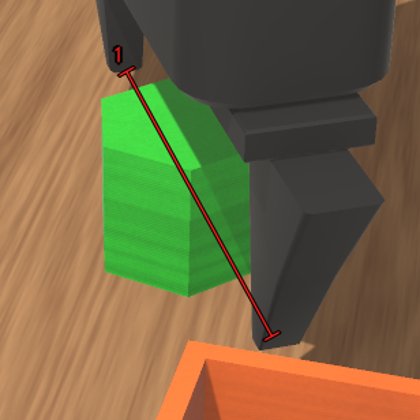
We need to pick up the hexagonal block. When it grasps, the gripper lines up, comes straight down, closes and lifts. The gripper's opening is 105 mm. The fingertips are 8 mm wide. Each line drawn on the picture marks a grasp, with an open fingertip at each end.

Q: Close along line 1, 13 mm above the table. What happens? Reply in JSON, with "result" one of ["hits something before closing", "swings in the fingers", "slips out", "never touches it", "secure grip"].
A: {"result": "secure grip"}
